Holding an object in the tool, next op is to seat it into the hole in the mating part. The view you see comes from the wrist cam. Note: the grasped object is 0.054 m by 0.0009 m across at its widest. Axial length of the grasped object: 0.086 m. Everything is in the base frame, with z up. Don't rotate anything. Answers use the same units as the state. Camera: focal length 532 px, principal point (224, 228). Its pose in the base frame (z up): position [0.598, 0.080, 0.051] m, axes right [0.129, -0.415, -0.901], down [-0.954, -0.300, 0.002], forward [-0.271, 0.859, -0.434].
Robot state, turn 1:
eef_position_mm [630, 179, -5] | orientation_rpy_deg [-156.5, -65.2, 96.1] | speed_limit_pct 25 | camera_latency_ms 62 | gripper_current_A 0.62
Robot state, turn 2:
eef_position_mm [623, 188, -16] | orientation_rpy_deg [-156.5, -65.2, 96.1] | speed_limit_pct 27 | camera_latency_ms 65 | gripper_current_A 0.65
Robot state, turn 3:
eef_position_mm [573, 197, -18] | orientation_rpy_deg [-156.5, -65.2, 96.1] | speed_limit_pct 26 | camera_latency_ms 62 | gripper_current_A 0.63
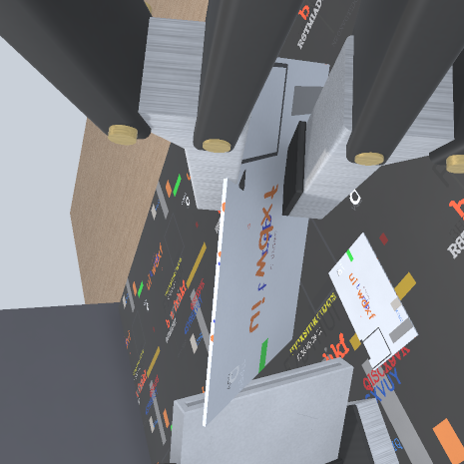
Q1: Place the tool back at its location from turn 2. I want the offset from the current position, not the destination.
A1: [50, -9, 2]
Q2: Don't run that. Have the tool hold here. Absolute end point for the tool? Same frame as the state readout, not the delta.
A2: [573, 197, -18]
